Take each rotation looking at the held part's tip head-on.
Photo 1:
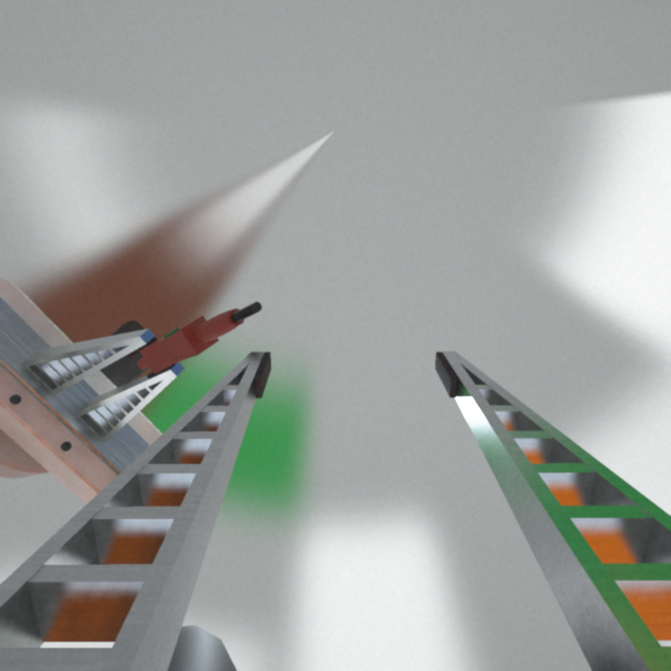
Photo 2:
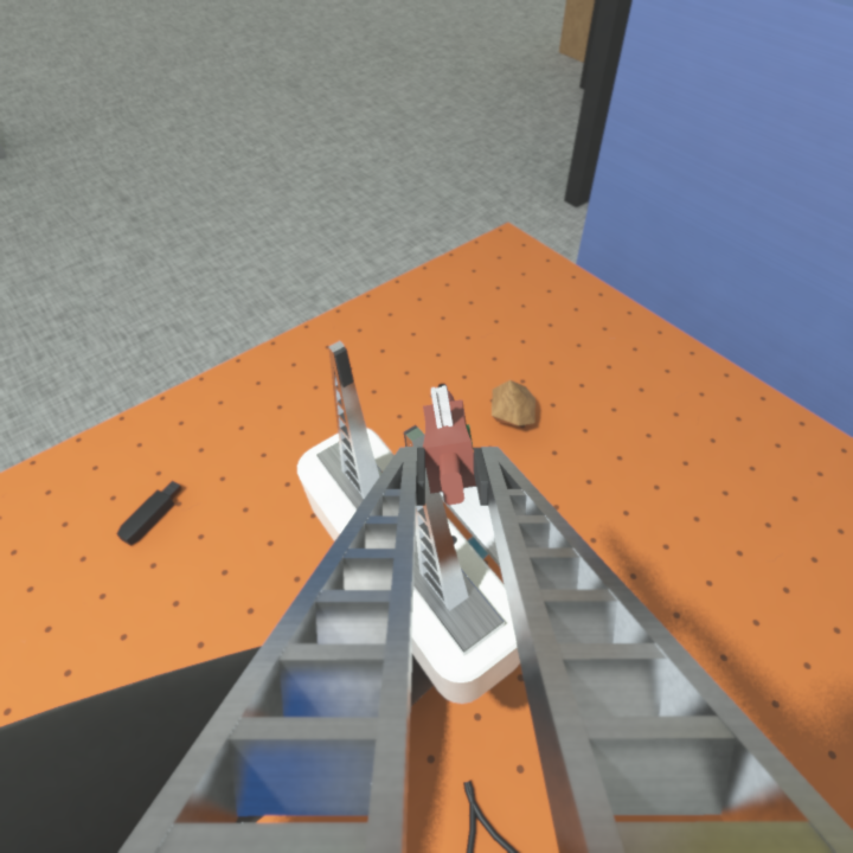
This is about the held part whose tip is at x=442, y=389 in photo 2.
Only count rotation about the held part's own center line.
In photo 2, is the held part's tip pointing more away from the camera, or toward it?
away
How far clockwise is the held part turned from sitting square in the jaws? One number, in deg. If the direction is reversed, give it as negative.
10
